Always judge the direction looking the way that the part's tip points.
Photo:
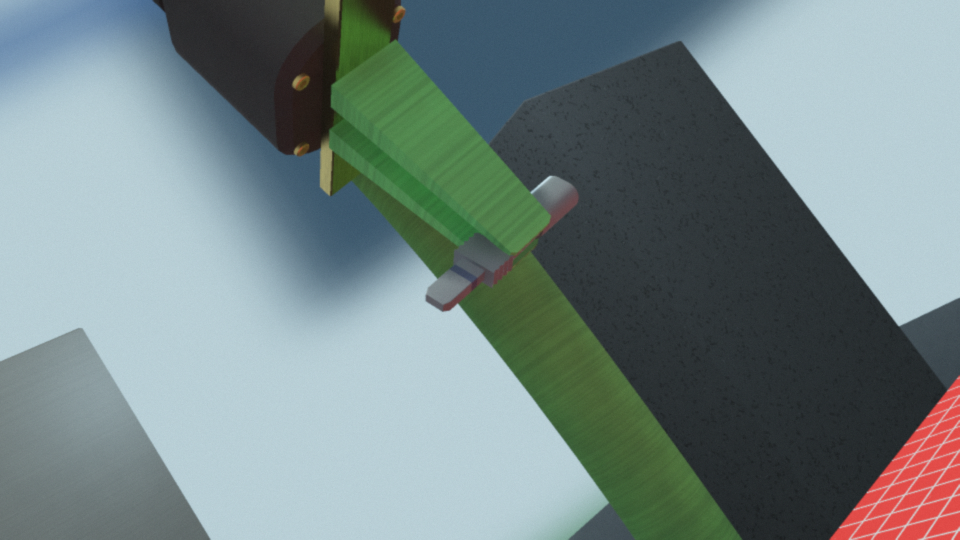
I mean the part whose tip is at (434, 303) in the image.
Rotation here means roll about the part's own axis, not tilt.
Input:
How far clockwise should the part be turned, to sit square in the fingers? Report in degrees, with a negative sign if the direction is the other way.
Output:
-18
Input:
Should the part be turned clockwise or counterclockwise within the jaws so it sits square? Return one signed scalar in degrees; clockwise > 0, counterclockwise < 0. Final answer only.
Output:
-18
